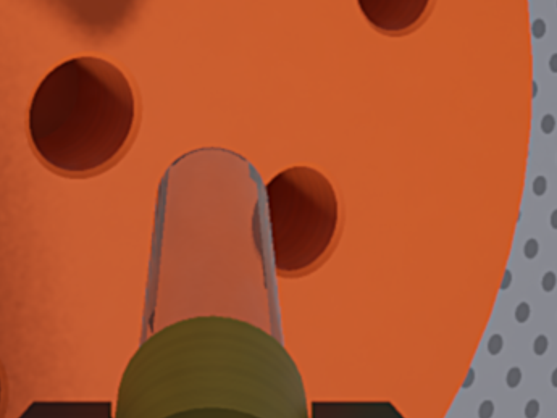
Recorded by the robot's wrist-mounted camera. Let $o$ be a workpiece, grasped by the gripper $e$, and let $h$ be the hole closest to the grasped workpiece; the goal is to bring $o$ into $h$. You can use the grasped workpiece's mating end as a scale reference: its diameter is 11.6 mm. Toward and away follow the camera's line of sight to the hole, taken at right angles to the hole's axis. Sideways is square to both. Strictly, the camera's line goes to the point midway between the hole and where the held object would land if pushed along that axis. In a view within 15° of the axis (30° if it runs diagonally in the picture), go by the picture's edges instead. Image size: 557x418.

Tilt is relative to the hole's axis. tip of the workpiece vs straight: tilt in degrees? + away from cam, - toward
+22°
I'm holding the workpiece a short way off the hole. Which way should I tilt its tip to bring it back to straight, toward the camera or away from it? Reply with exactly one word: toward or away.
toward
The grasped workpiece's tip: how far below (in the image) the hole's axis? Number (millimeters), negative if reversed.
2
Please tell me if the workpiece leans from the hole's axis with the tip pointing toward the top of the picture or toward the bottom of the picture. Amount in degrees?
Up, 21°
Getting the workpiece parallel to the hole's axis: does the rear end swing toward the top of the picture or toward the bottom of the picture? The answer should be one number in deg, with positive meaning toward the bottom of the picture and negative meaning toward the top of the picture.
-21
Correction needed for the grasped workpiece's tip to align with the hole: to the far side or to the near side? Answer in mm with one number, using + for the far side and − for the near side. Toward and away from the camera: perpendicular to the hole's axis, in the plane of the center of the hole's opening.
-3
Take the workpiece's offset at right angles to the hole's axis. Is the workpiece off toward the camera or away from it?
away
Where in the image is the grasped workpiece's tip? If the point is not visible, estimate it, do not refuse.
[211, 196]
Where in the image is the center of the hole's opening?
[85, 114]
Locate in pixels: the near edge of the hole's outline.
[38, 91]
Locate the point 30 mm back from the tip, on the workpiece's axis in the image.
[211, 361]
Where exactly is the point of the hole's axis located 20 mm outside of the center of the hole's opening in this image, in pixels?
[153, 146]
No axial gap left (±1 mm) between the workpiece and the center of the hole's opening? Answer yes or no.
No
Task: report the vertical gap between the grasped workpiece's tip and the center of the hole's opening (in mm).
31 mm
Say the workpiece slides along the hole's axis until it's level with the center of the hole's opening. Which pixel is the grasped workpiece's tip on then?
[95, 137]
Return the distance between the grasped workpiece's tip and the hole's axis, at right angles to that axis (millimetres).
3 mm
